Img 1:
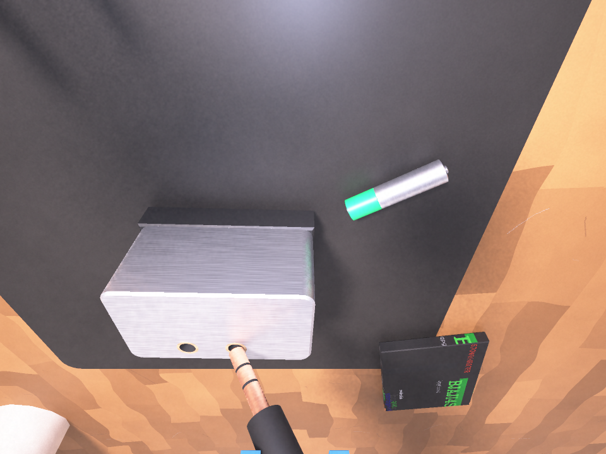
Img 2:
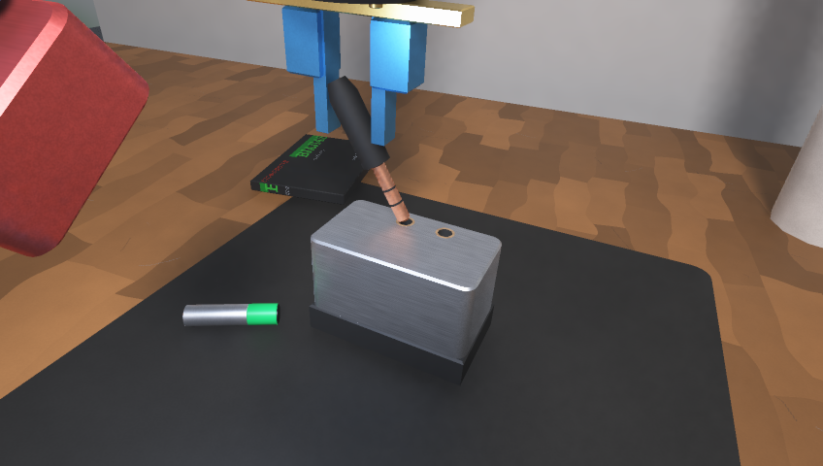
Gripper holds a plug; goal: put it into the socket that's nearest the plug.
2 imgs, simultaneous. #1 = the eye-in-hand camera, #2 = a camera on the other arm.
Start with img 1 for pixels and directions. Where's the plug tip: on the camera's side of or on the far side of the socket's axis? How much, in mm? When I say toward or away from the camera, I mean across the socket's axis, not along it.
0.8 mm to the camera's side
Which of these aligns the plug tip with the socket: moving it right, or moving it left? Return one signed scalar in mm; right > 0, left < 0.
+0.1
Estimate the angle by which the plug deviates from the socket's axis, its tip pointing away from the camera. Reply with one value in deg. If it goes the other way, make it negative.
+9
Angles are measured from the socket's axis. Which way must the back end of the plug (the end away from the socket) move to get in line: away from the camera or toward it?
Away from the camera
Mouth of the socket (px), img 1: (236, 348)
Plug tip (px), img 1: (235, 350)
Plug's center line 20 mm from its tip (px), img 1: (253, 392)
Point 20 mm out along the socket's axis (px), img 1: (227, 397)
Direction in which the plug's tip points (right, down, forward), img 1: [-0.49, -0.52, 0.70]
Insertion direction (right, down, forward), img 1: [0.00, -0.63, 0.78]
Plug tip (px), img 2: (404, 220)
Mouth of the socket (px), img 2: (405, 221)
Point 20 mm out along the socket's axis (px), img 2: (407, 183)
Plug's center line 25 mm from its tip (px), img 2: (381, 173)
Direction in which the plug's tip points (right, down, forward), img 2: [0.41, 0.85, 0.32]
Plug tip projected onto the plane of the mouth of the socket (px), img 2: (404, 222)
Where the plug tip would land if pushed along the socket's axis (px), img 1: (235, 347)
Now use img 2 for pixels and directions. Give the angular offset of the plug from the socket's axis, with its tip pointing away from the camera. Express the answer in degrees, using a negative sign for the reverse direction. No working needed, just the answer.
-11
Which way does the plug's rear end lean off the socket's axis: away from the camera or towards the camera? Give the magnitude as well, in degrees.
11° away
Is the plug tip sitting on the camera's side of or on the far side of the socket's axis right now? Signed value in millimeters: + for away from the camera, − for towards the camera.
-0.7
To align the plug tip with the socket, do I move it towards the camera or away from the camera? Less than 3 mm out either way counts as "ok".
ok
